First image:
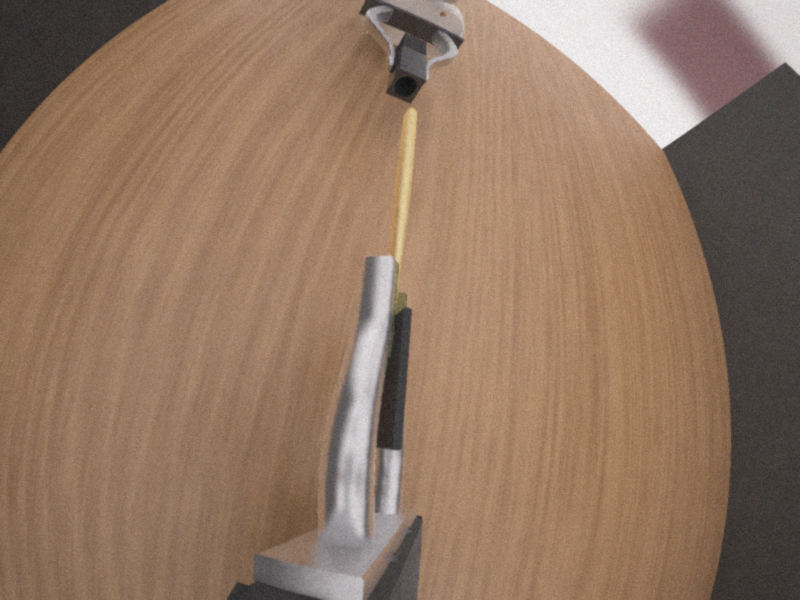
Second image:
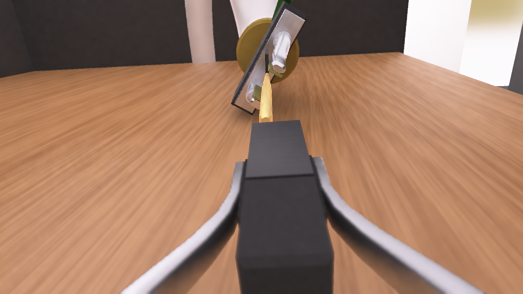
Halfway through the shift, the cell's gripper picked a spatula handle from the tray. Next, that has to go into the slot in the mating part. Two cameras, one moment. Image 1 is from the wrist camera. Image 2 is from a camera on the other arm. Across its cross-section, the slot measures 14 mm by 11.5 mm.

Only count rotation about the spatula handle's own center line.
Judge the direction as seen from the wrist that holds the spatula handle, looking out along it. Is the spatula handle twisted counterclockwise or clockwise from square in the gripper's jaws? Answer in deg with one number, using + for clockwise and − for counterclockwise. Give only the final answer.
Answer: 30
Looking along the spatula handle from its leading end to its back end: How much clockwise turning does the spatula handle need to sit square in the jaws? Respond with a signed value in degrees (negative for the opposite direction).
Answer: 30
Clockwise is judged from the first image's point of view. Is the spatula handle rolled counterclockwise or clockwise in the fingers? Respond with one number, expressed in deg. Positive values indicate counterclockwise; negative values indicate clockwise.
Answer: -30
